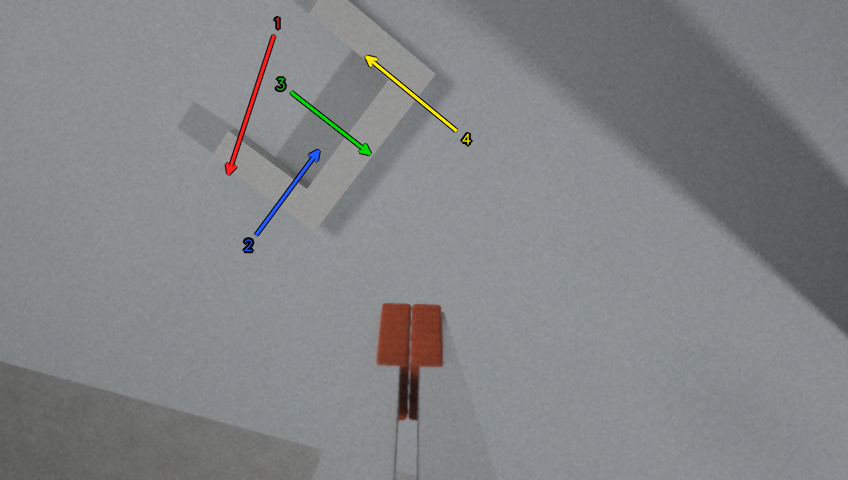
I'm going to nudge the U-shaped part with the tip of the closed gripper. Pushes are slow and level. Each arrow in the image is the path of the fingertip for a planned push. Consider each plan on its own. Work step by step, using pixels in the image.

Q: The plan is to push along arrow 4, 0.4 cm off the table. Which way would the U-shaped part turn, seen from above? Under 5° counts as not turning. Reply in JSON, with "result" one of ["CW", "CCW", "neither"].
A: Center of mass: [336, 125]
Path: [455, 130] to [367, 57]
Looking along the push, its line passes 3.3 cm right of the center of mass.
Pushing on the right turns it counterclockwise.
Answer: {"result": "CCW"}

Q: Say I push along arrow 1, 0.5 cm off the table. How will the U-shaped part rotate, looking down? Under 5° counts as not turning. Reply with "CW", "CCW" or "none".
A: Center of mass: [336, 125]
Path: [273, 36] to [228, 173]
Looking along the push, its line passes 3.9 cm right of the center of mass.
Pushing on the right turns it counterclockwise.
Answer: CCW
